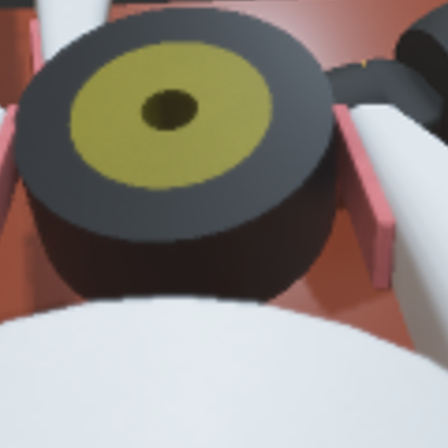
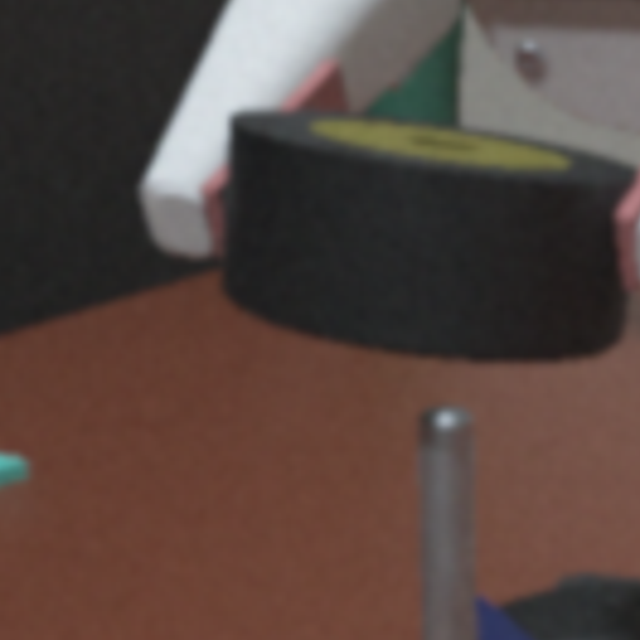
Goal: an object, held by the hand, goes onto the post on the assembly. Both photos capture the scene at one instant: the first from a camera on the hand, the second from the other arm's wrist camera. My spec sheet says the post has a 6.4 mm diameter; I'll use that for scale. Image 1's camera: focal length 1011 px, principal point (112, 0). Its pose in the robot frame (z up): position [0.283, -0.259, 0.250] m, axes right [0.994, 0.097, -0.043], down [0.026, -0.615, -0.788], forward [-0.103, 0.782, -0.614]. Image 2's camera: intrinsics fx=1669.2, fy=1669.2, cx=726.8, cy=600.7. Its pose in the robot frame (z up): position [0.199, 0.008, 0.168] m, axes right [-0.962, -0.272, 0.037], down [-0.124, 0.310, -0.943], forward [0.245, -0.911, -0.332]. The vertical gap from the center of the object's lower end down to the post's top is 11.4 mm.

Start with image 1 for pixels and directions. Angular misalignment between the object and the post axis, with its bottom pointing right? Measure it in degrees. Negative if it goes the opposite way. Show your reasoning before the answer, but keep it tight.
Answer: Bottom at (185, 198)
10 mm back along its center line: (176, 151)
If it were straight, that would be at (185, 150)
The difference has a component of 8.3 px left
At about 7.15 px/mm, that's 8.3 / 7.15 = 1.2 mm
Its top leans asin(1.2 / 10) = 7° that way, so its bottom points right
Final answer: 7
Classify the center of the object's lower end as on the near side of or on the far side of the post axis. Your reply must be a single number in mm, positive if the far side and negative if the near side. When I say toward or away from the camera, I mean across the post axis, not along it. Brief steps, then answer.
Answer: Image 1: bottom at (185, 198), post at (181, 266)
Image 2: bottom at (426, 314), post at (445, 410)
Let g be the gap along the axis, d the offset away from image 1's camera, and s the offset to the right in image 1
s ≈ 0.5 mm
In image 1 it looks 9.7 mm out along the axis: 0.61 g + 0.8 d = 9.7
In image 2 it looks 10.4 mm out along the axis: 0.97 g - 0.21 d + 0.09 s = 10.4
Solving: g = 11.4 mm, d = 3.4 mm
Final answer: 3.4
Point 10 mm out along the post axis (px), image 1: (181, 223)
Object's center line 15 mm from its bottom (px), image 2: (439, 176)
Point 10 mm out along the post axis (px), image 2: (443, 322)
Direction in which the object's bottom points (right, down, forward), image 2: [-0.15, 0.93, 0.34]
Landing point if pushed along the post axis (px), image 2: (428, 416)
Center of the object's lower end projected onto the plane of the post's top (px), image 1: (185, 247)
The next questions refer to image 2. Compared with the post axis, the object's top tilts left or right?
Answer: Right
